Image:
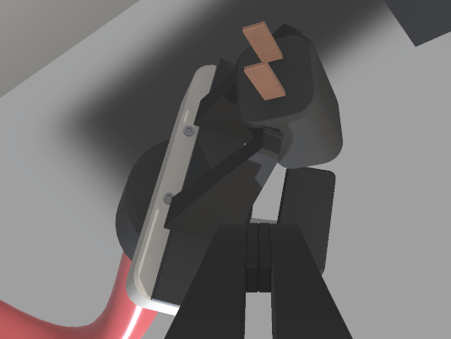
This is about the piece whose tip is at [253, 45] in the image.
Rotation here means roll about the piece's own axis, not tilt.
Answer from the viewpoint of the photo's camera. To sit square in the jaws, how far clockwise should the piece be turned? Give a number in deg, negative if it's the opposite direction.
10.9

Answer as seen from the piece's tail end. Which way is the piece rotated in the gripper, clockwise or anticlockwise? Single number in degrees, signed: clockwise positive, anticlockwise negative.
10.9

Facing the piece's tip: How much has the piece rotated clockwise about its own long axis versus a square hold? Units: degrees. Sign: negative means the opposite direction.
-10.9

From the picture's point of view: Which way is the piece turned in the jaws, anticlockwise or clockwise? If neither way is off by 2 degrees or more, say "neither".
Anticlockwise

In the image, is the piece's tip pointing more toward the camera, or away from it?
Toward
